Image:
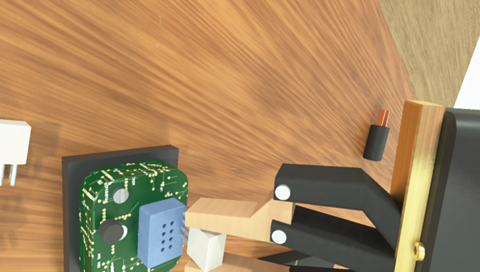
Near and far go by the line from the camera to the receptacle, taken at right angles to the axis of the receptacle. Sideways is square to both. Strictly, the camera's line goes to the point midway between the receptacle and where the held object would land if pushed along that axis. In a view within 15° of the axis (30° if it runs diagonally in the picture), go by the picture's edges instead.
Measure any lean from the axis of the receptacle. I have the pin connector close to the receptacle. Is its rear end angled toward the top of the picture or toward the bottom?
Bottom
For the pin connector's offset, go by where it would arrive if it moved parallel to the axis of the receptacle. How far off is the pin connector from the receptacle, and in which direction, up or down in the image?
8.5 mm up
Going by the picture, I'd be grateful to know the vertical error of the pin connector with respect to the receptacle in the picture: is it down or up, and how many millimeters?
Up, 8.5 mm
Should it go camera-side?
Yes.
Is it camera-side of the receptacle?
No.
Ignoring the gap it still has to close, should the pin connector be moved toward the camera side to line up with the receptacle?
Yes
